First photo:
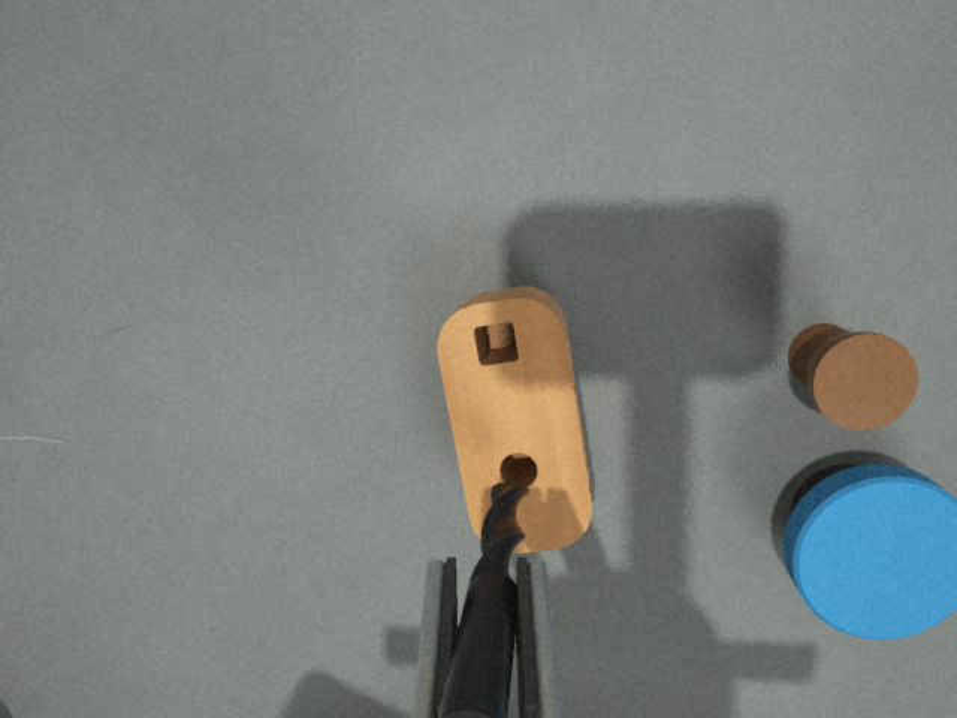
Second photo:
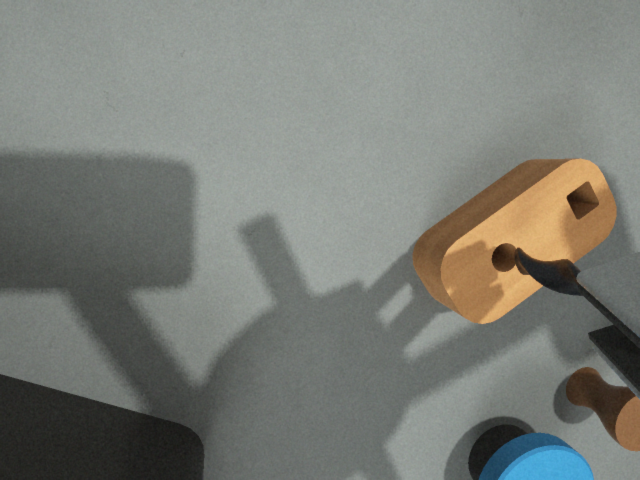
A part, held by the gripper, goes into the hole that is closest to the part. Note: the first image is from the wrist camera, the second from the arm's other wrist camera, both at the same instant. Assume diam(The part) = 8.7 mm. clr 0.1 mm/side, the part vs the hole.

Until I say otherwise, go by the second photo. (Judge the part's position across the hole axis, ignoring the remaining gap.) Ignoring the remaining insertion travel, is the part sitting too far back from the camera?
No.
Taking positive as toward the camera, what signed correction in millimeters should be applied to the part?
-1.4 mm
